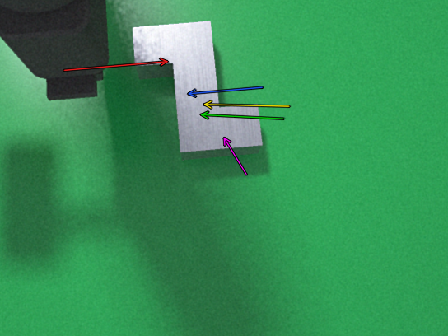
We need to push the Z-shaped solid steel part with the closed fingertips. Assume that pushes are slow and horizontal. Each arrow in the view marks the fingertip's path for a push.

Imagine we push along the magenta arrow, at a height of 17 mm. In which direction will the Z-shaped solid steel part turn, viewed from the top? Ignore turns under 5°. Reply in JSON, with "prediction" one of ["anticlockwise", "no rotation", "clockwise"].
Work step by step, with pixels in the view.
The push goes from (246, 174) to (224, 138).
In the view, it goes mostly up.
The center of mass is at (195, 91).
The push's line passes through the center of mass.
Pushing up, through the center of mass, slides it with almost no turn.
Answer: {"prediction": "no rotation"}
